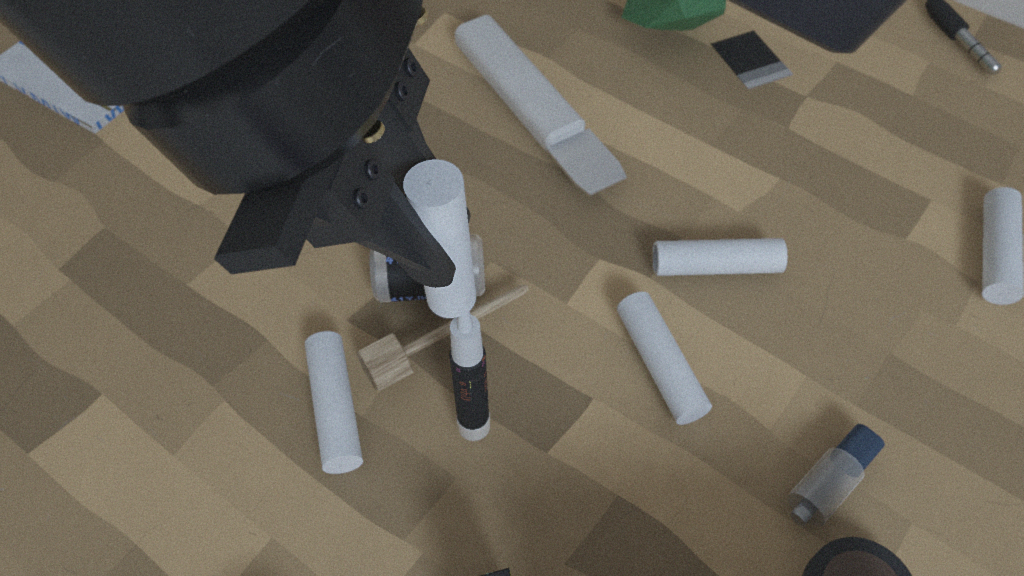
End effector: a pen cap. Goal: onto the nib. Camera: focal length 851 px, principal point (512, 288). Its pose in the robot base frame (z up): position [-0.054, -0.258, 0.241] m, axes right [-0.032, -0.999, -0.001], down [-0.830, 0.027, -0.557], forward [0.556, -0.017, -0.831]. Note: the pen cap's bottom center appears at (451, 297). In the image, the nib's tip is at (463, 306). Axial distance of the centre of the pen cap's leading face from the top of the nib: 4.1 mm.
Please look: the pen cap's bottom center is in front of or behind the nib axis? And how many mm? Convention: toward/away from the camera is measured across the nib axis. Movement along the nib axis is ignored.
Behind, 1 mm
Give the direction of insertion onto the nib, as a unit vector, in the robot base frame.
[0.00, 0.00, -1.00]
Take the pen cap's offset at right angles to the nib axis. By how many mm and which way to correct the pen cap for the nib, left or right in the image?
3 mm right
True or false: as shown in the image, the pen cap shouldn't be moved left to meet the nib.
True
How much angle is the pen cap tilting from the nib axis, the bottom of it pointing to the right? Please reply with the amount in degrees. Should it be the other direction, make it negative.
1
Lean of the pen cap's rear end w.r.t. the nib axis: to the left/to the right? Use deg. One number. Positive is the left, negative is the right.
1
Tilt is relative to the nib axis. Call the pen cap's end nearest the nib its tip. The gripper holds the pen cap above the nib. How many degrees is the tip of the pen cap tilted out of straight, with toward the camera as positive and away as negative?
-2°
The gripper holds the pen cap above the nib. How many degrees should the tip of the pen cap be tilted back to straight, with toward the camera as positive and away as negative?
+2°
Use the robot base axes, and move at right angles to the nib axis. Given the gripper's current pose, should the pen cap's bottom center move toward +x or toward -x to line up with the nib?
-x
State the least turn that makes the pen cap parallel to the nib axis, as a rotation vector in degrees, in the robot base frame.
[1, 2, 0]
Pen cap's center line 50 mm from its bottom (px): (433, 186)
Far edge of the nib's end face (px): (462, 302)
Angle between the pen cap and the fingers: 24°
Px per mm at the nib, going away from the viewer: 2.9
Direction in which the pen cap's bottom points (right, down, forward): [0.02, 0.53, 0.85]
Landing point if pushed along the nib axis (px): (452, 304)
